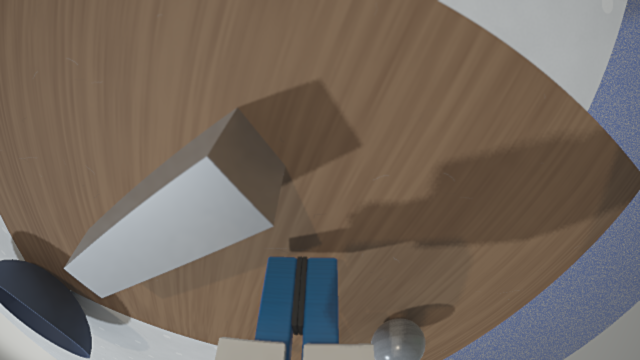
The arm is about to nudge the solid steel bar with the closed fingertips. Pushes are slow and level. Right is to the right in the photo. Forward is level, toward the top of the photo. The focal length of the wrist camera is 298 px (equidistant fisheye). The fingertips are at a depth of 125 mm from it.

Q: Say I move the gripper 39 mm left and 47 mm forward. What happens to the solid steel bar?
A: It slides, and turns counterclockwise by about 25° (seen from above).
